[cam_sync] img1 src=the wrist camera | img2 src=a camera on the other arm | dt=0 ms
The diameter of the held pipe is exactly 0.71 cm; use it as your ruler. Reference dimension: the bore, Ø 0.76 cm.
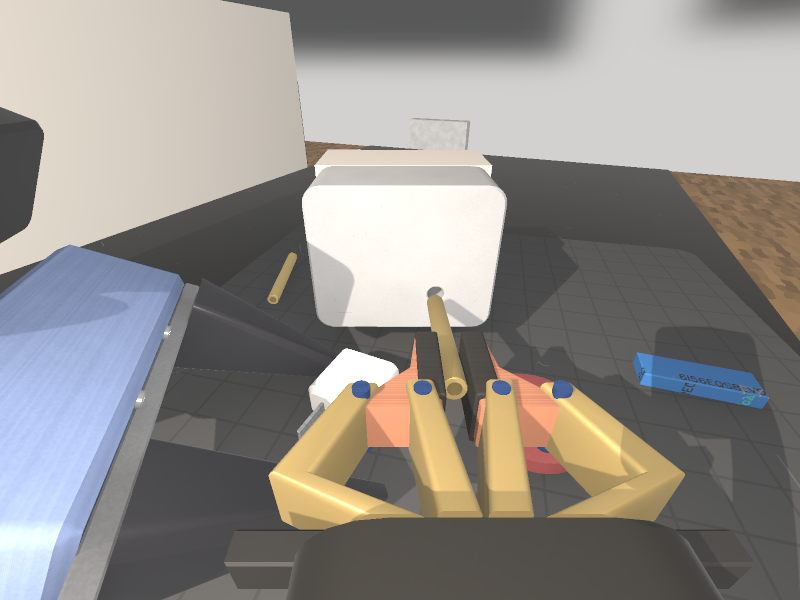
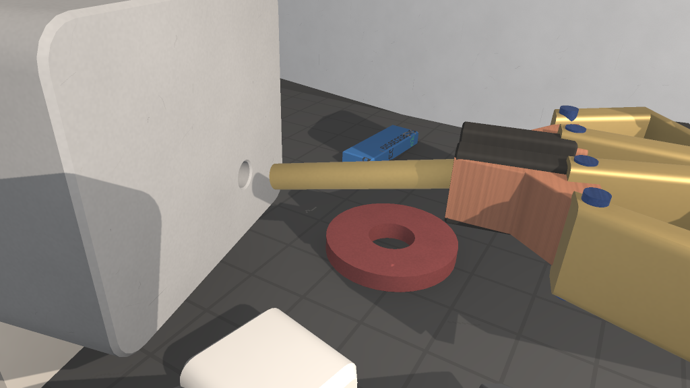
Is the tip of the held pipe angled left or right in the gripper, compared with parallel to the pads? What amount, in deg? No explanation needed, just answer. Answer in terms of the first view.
1° right
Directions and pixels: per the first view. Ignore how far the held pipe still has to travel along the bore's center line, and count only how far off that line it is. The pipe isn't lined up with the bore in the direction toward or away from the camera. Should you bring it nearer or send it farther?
Farther
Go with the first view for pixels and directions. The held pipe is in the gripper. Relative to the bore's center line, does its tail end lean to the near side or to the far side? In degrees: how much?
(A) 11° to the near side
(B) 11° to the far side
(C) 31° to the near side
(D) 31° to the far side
A
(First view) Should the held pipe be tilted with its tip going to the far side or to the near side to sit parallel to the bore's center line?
near side
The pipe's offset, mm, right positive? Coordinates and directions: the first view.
-0.9 mm
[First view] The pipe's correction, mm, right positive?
0.9 mm
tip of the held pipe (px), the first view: (435, 302)
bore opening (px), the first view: (435, 294)
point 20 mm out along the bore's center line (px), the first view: (439, 319)
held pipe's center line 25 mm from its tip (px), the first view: (440, 326)
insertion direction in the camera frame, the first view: [0.00, -0.52, 0.85]
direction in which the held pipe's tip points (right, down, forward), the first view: [0.01, -0.34, 0.94]
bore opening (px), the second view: (245, 174)
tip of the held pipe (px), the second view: (275, 176)
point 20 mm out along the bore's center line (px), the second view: (311, 186)
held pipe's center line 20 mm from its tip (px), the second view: (344, 175)
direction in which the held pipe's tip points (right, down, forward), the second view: [-0.94, 0.00, 0.34]
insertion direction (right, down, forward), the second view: [-0.96, -0.17, 0.24]
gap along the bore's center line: 0.99 cm
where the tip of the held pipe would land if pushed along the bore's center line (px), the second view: (242, 170)
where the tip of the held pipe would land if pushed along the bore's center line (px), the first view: (433, 291)
